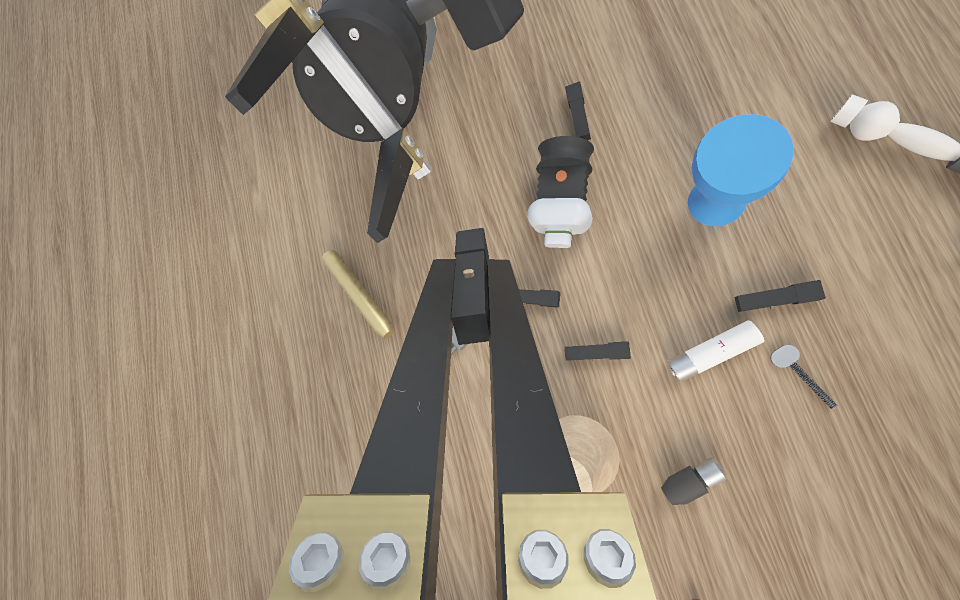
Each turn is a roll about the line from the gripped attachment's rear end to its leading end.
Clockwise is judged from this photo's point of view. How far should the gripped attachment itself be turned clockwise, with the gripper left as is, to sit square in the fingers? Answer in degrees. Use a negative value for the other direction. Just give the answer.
10
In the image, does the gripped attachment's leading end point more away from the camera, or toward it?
Away
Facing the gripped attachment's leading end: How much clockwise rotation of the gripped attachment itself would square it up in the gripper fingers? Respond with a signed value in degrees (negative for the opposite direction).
-10
